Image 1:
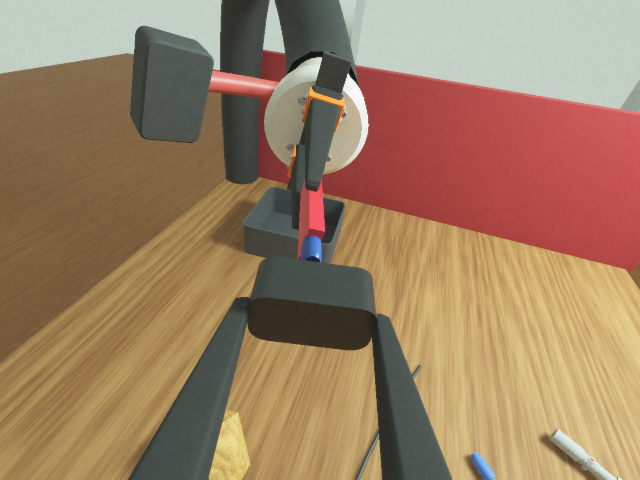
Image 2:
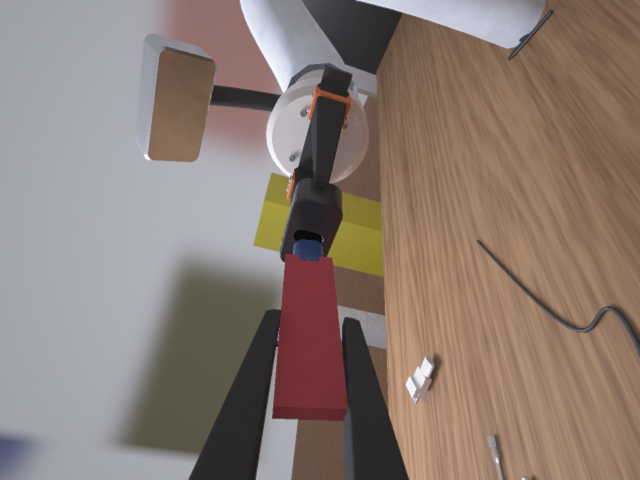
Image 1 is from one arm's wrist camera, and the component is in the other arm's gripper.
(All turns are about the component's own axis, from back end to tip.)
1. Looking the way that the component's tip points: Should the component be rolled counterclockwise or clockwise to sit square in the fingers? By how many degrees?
0 degrees
